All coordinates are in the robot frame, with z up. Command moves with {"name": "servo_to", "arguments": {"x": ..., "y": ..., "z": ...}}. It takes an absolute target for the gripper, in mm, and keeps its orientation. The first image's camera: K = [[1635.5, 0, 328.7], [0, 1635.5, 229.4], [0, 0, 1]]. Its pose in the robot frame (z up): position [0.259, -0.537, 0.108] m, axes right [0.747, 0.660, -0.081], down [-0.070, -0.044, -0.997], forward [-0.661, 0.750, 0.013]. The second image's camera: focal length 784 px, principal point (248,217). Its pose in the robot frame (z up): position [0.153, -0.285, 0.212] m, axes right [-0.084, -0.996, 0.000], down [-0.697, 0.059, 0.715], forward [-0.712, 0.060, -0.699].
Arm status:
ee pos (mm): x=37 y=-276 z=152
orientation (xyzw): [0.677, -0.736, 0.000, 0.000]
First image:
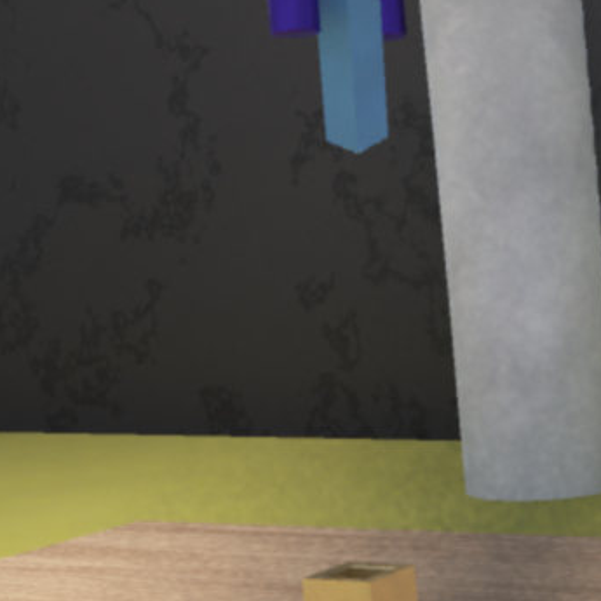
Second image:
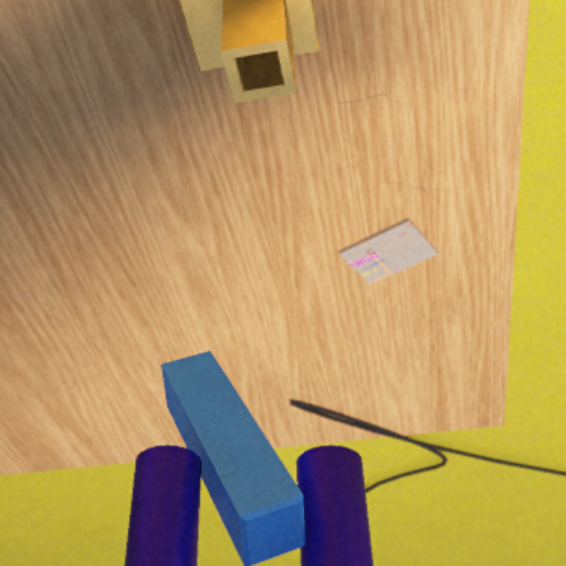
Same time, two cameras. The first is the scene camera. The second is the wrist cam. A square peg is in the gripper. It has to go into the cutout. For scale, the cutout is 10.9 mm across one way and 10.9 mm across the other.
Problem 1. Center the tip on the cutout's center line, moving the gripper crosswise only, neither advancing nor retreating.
{"name": "servo_to", "arguments": {"x": 40, "y": -291, "z": 152}}

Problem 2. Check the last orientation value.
[0.677, -0.736, 0.000, 0.000]

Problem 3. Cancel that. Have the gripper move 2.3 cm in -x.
{"name": "servo_to", "arguments": {"x": 14, "y": -276, "z": 152}}
